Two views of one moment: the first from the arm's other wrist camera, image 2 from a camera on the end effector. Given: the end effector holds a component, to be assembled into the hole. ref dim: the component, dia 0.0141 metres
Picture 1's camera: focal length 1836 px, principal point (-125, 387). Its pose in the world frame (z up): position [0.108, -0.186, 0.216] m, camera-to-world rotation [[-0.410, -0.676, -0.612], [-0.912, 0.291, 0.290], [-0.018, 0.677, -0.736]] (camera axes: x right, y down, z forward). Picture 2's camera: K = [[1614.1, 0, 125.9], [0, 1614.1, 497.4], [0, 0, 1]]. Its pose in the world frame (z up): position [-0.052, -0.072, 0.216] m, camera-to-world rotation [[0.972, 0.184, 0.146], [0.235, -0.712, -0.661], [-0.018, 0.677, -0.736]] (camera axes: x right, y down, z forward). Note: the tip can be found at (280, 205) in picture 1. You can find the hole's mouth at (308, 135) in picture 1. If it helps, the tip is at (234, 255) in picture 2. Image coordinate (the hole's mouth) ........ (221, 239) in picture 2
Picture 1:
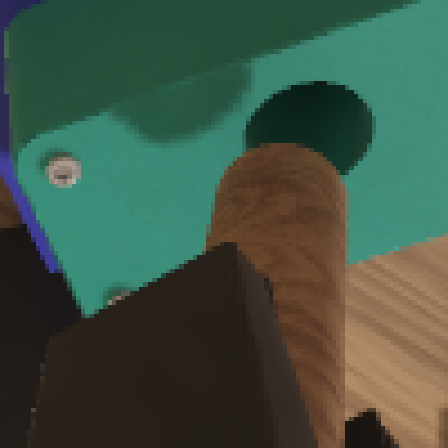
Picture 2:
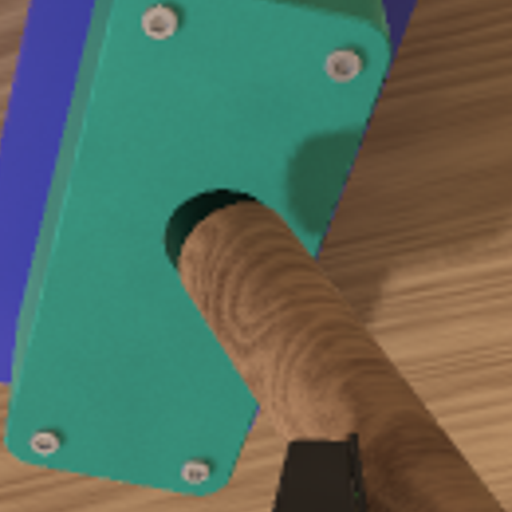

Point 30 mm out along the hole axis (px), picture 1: (355, 310)
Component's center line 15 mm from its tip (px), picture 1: (274, 258)
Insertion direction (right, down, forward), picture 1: [0.02, -0.68, 0.74]
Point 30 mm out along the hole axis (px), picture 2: (228, 390)
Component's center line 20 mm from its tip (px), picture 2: (302, 352)
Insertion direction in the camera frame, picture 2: [0.02, -0.68, 0.74]
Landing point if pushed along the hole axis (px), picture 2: (231, 207)
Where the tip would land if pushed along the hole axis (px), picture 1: (267, 150)

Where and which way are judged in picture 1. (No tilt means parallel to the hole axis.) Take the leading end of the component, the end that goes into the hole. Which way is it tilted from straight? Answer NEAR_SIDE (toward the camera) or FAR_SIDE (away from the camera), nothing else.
FAR_SIDE

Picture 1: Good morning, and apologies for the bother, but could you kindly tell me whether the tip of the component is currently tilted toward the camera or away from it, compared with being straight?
Away

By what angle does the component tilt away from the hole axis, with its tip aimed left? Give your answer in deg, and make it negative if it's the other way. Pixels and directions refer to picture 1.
-6

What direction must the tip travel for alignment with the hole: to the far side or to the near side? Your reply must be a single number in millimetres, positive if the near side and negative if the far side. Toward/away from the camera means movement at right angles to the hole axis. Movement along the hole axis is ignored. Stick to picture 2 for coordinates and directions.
-4.5

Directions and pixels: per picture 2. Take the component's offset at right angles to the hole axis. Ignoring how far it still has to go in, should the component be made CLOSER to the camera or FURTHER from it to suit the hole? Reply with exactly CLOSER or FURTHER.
FURTHER
